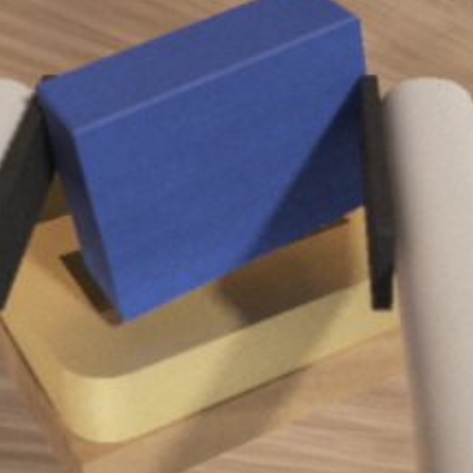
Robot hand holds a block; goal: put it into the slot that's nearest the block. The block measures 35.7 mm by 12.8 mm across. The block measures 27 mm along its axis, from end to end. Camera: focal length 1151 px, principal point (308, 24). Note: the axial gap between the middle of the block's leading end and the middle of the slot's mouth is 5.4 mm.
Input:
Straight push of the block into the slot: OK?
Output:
No. Swing the block's tail end 8° right and 4° to the far side, pivoting on its leading end. Shift the block 3.6 mm left and 6.7 mm to the far side. Then push it straight in.
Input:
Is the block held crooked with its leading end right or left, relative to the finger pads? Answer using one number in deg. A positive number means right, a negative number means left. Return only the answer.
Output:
+7
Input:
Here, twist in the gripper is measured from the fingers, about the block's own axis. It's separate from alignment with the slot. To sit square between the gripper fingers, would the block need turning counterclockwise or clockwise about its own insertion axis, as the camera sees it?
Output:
Clockwise
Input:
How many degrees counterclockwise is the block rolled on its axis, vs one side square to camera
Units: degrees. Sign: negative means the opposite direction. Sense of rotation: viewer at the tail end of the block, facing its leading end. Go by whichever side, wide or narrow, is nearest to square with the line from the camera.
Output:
+21
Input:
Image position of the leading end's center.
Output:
(235, 232)
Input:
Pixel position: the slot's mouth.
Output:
(207, 238)
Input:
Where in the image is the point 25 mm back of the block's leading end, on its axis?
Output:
(201, 63)
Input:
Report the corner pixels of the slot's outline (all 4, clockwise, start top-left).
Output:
(57, 256), (298, 176), (351, 221), (98, 314)
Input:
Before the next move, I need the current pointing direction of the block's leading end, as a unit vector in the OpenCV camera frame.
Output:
[0.13, 0.87, 0.48]
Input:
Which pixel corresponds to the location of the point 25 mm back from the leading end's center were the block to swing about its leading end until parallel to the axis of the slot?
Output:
(230, 53)
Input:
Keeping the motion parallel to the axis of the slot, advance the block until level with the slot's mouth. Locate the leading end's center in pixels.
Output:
(237, 267)
